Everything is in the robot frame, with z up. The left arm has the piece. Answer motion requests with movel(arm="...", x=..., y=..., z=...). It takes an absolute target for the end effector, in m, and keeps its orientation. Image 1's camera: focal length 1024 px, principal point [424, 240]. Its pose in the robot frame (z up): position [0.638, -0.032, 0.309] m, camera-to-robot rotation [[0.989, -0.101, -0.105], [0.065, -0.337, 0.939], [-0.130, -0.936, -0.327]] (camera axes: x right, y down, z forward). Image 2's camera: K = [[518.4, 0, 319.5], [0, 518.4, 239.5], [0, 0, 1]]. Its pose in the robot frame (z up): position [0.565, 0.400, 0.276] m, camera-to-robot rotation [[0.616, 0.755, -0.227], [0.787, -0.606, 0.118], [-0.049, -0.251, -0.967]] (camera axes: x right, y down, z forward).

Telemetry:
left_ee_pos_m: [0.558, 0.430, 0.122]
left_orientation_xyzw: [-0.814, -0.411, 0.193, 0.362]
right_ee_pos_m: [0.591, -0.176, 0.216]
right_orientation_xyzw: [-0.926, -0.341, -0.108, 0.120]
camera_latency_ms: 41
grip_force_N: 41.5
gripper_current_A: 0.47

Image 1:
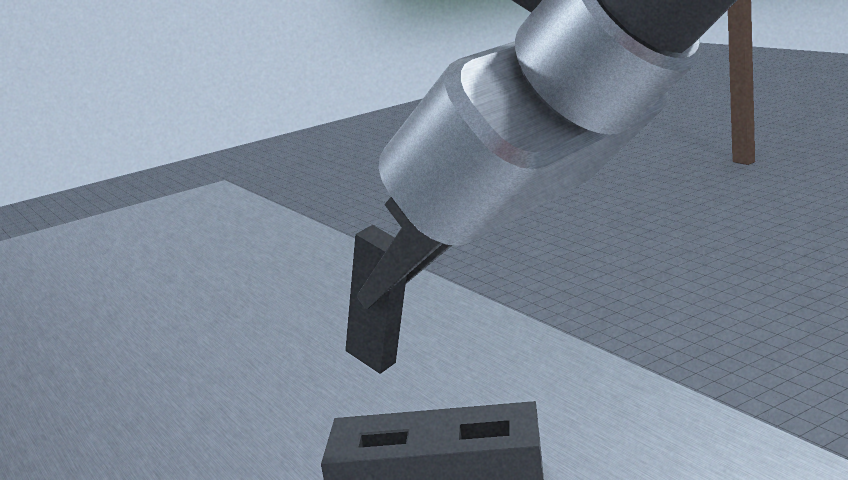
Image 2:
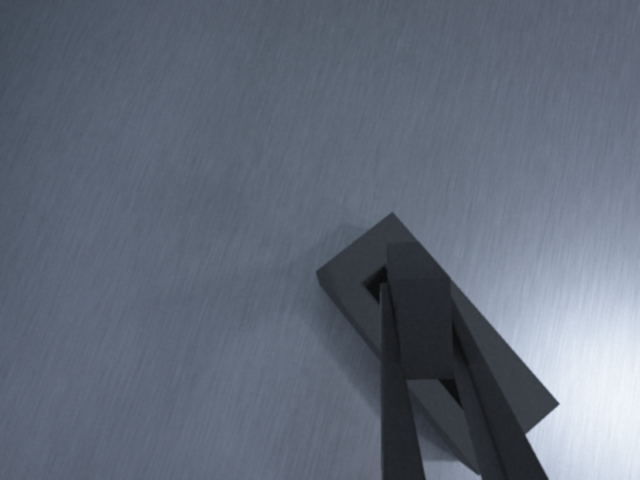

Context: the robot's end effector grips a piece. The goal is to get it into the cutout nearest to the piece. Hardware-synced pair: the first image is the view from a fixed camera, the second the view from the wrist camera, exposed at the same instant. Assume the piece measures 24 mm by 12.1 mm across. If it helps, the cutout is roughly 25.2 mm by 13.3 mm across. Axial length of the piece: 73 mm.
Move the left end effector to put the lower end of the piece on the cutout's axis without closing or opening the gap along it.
movel(arm="left", x=0.558, y=0.429, z=0.122)

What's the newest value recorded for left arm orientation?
[-0.814, -0.411, 0.193, 0.362]
